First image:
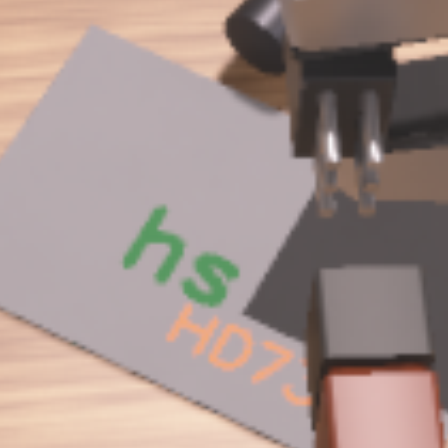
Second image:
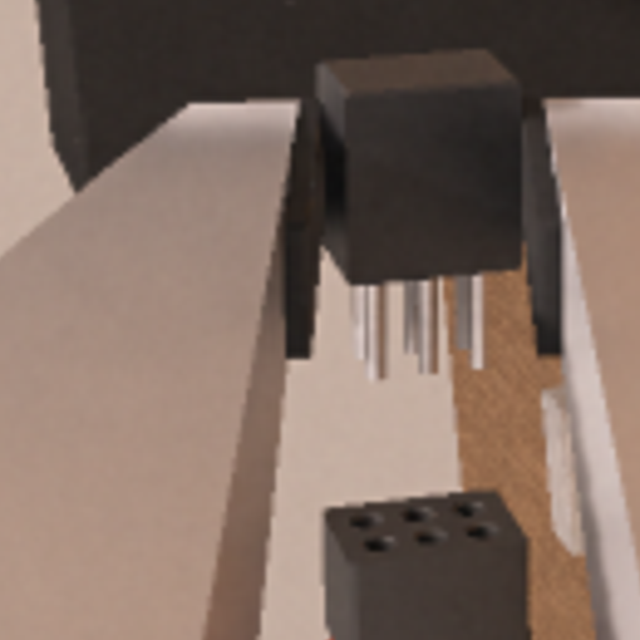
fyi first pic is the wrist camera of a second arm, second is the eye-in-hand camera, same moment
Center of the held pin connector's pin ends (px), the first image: (350, 188)
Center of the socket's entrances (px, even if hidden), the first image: (362, 307)
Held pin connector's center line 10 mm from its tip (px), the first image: (341, 91)
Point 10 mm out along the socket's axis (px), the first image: (352, 204)
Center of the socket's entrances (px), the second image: (424, 525)
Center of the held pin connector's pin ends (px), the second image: (421, 361)
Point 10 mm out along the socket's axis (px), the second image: (422, 382)
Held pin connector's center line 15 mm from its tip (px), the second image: (419, 141)
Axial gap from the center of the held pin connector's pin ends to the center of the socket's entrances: 11.5 mm
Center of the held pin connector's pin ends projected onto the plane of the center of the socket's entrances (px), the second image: (424, 525)
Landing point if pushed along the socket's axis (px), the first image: (362, 307)
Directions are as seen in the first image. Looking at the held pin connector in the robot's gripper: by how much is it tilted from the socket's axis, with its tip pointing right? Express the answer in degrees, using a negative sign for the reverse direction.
0
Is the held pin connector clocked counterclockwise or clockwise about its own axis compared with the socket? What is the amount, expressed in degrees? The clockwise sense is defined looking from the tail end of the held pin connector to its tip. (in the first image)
0°
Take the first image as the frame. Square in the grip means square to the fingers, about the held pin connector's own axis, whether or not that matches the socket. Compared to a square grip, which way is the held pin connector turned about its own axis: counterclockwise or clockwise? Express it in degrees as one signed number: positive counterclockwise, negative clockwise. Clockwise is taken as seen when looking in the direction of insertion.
14
